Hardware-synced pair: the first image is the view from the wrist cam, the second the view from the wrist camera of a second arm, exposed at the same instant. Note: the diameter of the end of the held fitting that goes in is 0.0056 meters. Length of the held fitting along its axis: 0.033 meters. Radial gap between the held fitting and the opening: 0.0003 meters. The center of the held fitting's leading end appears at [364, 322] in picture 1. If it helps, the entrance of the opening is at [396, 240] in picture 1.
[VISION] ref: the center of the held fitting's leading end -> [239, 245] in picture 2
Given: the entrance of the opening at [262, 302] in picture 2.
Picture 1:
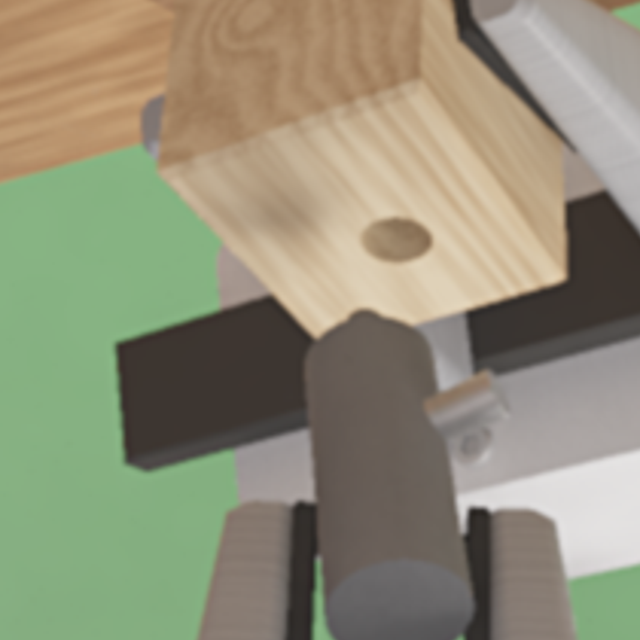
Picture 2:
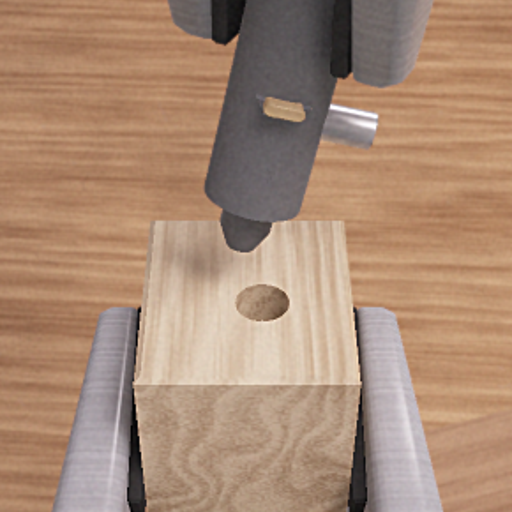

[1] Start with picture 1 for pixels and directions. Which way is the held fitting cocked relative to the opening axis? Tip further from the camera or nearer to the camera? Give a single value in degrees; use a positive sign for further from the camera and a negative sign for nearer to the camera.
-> 17
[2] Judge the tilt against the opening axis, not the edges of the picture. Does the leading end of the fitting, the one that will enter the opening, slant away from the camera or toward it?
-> away
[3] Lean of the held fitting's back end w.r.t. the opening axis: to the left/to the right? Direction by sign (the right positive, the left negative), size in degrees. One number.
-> 6
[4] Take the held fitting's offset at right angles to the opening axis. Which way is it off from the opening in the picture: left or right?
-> Left
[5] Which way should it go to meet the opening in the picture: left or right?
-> Right
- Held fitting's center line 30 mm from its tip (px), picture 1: [395, 582]
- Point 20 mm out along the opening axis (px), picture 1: [391, 442]
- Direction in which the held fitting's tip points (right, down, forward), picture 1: [-0.09, -0.71, 0.70]
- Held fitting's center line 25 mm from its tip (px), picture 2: [298, 19]
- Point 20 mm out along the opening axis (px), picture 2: [264, 155]
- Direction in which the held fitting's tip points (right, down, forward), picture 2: [-0.23, 0.82, 0.53]
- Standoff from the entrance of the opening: 8.0 mm
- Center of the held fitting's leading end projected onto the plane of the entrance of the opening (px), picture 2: [240, 299]
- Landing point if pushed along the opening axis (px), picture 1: [367, 245]
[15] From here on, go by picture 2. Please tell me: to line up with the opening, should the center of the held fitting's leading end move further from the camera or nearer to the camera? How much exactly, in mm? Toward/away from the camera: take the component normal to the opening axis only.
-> Nearer, 0.5 mm
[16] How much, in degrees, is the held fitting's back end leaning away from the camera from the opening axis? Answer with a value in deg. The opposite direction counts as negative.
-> 12
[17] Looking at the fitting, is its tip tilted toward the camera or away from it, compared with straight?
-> toward
